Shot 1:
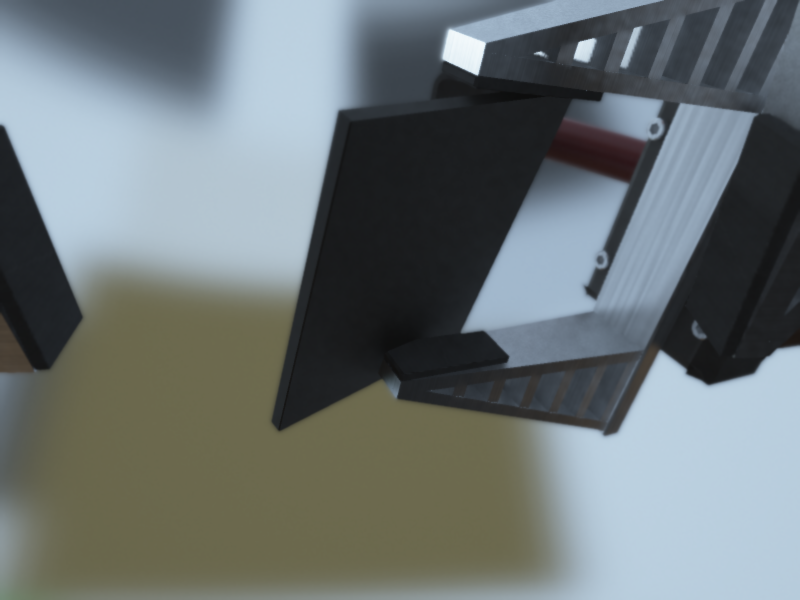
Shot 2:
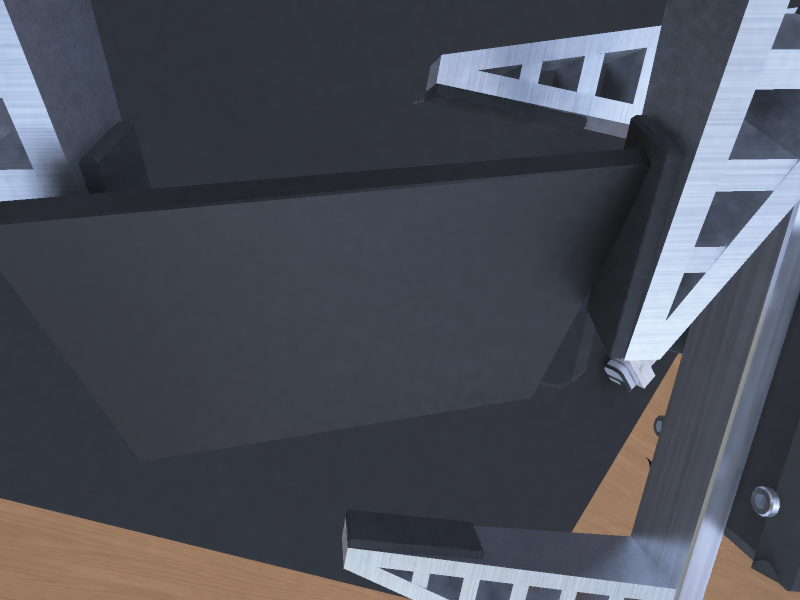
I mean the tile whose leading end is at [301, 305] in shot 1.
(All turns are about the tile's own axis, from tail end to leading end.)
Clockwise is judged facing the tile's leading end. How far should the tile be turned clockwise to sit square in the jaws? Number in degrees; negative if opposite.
-10
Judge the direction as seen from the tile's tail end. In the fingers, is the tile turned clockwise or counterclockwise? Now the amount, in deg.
counterclockwise, 10°
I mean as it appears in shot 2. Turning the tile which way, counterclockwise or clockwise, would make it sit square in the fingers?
clockwise
